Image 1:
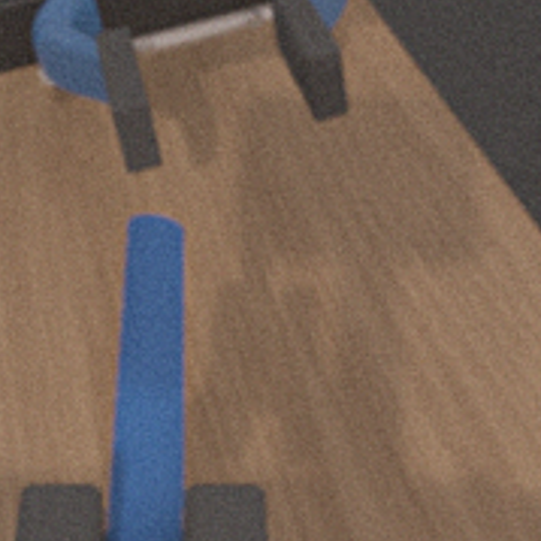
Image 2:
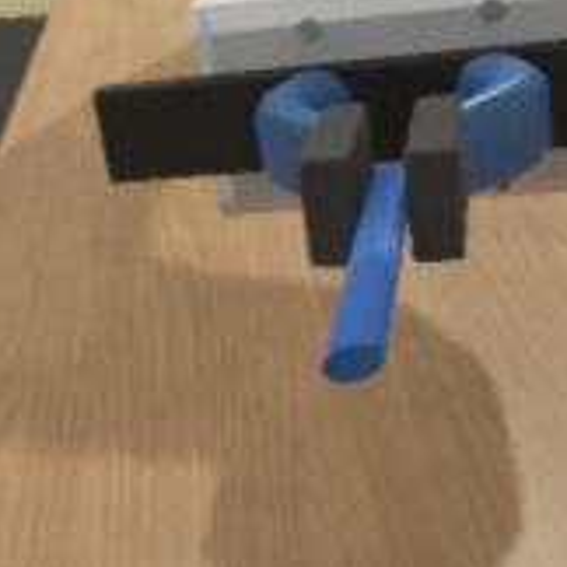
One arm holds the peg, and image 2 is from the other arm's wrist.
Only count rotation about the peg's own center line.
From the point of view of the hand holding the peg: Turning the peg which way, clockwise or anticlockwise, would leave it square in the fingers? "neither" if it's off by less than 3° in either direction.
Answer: Anticlockwise

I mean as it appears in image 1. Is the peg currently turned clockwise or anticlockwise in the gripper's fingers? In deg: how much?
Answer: Clockwise, 19°

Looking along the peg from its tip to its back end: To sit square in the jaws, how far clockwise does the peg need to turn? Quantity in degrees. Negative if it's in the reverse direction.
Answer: +19

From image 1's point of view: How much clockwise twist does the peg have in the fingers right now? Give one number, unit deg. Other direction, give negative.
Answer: +19
